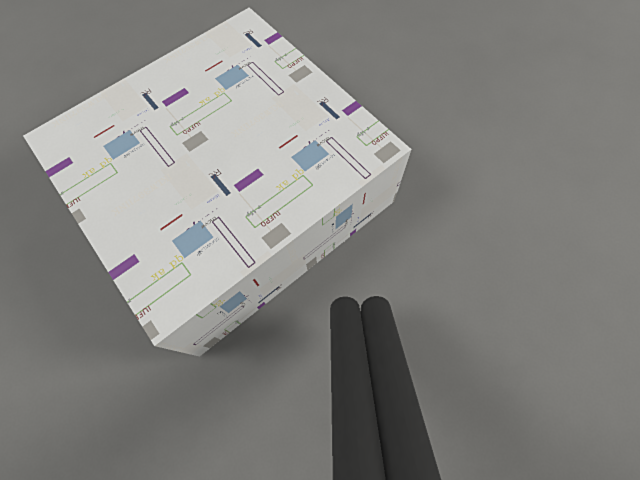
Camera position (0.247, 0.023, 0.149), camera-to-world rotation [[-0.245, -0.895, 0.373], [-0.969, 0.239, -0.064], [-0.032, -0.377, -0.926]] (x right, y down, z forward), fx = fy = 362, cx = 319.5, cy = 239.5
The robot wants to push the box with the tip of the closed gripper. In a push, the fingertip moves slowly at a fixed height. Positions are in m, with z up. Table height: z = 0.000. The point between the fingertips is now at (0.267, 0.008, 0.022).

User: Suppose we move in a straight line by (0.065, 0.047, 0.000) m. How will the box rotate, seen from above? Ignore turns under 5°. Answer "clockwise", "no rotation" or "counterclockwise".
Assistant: clockwise
